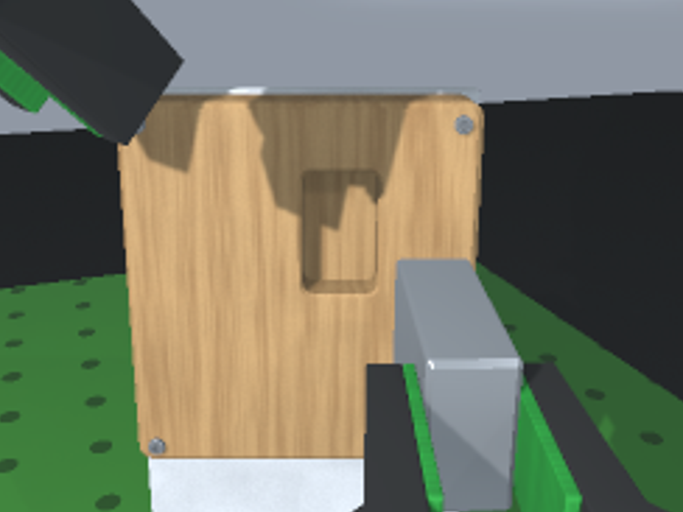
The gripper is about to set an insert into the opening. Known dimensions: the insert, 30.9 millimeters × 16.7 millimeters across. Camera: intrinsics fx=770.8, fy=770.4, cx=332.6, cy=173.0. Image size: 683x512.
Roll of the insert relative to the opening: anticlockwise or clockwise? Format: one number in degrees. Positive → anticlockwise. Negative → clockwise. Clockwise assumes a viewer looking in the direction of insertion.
0
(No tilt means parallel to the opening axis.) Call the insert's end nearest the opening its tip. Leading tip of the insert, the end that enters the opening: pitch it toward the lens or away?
Away
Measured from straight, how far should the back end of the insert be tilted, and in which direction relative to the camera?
2°, toward the camera
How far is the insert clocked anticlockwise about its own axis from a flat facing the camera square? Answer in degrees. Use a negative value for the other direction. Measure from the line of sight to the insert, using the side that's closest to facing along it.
-19
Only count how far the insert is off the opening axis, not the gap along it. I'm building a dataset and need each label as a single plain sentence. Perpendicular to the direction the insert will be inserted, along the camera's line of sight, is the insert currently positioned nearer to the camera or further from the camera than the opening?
It is positioned further from the camera.
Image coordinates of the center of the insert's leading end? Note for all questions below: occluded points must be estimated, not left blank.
[429, 318]
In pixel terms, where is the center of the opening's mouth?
[340, 234]
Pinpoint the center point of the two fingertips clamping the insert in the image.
[458, 408]
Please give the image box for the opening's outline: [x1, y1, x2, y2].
[301, 172, 379, 294]
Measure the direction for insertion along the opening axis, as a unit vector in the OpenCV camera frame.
[-0.01, -0.26, 0.97]
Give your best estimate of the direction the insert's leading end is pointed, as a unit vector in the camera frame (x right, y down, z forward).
[-0.04, -0.28, 0.96]
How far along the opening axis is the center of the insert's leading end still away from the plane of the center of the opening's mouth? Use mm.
29.6 mm
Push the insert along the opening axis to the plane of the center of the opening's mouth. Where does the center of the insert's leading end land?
[415, 269]
